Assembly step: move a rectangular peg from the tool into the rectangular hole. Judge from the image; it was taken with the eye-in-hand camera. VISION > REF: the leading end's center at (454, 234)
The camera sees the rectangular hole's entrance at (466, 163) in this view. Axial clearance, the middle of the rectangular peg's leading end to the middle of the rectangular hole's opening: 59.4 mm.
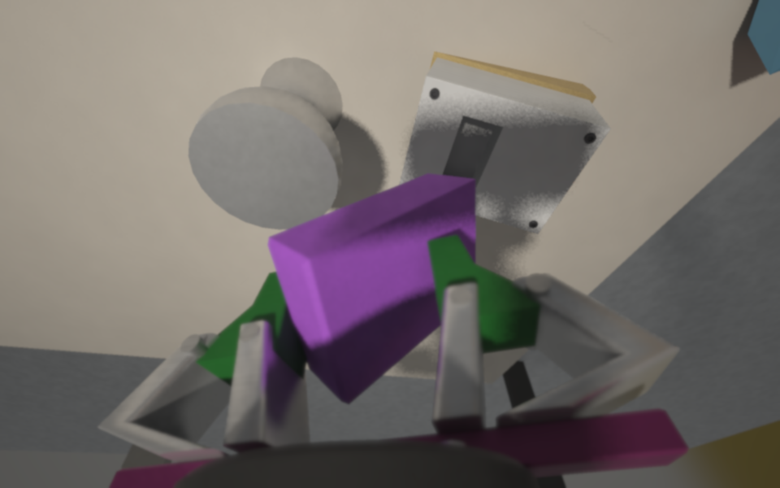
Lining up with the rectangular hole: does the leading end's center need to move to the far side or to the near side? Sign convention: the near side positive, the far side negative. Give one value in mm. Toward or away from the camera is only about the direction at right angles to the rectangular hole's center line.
-2.6

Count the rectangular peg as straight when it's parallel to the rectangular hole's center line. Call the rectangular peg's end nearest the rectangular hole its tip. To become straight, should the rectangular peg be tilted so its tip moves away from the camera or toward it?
It should be tilted so its tip moves toward the camera.

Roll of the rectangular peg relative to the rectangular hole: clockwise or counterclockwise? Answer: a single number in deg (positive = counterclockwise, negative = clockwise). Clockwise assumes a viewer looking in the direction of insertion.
+25

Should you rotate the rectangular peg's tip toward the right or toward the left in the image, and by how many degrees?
Toward the left, 32°

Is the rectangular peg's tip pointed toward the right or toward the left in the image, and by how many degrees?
Toward the right, 32°

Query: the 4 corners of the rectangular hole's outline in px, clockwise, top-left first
(463, 115), (503, 126), (469, 202), (435, 192)

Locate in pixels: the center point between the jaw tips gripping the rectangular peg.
(367, 274)

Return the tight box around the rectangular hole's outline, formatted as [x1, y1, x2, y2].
[435, 115, 503, 202]

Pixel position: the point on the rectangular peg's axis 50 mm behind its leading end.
(333, 309)

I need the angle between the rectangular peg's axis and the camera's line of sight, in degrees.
44°

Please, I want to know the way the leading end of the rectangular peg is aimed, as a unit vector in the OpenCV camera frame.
[0.72, -0.39, 0.58]

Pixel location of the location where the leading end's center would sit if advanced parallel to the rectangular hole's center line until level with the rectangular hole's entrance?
(464, 157)

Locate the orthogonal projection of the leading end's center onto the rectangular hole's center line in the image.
(457, 240)

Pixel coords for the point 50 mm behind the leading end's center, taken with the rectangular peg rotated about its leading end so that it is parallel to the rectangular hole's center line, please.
(436, 372)
